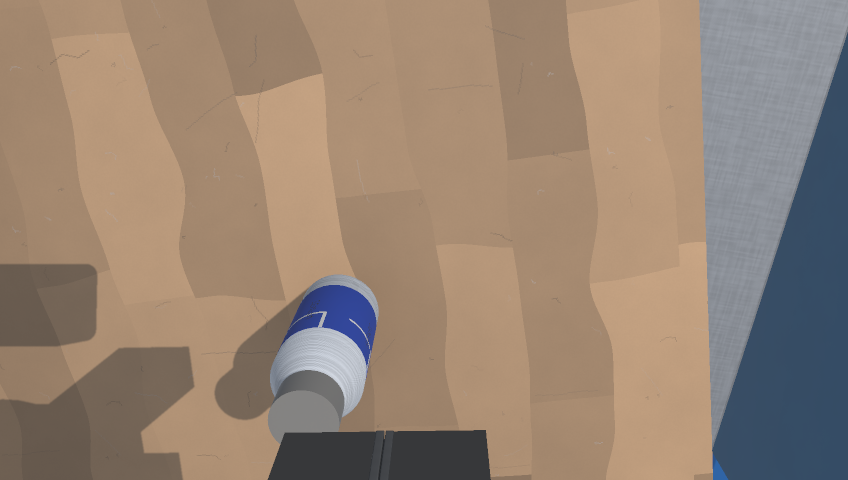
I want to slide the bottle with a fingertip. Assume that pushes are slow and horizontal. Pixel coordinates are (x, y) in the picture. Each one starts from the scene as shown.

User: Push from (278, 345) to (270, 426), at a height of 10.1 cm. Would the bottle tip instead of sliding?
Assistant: Yes.

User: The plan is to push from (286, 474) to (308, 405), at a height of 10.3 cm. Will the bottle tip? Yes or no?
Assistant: Yes
